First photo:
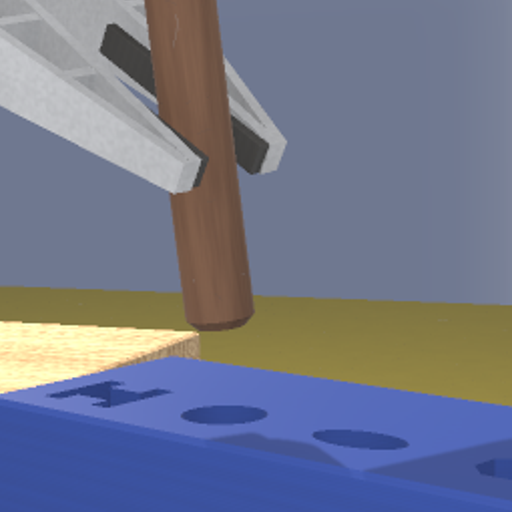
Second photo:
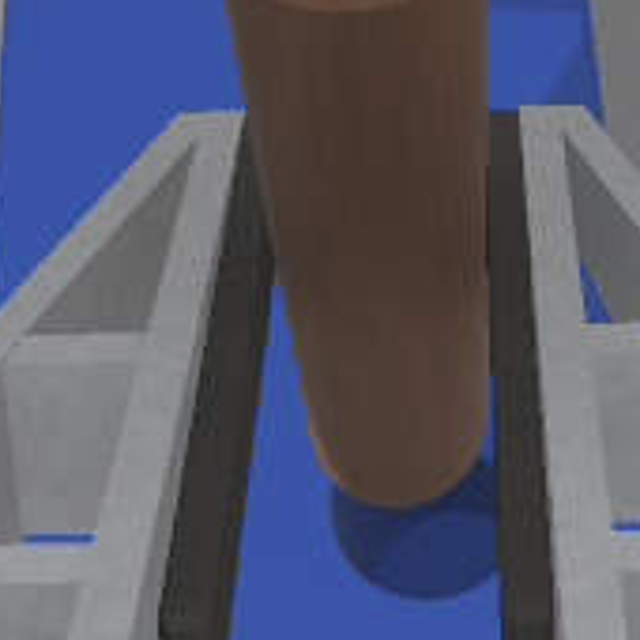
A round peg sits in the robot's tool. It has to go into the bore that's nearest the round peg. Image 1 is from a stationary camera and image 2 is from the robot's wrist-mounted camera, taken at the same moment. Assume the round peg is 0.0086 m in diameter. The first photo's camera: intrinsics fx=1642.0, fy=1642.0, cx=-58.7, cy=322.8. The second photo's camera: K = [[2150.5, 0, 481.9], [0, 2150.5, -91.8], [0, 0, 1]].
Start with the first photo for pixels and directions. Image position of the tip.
(221, 326)
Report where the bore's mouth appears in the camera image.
(224, 414)
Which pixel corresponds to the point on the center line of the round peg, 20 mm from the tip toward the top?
(201, 168)
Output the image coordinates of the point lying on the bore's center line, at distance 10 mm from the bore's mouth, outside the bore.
(221, 336)
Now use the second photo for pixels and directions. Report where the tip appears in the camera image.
(398, 429)
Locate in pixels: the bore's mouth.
(430, 499)
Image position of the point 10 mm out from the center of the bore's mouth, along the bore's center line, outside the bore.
(411, 427)
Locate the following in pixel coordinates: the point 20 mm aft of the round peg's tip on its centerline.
(382, 266)
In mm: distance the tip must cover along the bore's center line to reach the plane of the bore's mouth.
11.2 mm
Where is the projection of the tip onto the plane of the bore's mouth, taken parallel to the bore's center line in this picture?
(420, 509)
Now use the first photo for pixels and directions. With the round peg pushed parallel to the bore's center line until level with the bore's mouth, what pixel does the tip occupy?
(224, 413)
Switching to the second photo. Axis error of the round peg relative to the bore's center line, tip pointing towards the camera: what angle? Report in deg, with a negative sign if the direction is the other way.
-4
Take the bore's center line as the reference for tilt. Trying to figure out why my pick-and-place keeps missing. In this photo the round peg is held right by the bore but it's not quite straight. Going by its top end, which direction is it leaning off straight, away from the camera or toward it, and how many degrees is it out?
Toward the camera, 4°
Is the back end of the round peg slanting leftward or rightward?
It slants rightward.
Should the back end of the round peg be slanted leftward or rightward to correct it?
It should be slanted leftward.
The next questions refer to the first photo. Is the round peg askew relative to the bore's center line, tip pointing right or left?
right
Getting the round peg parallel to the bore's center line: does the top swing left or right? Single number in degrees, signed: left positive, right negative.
-5
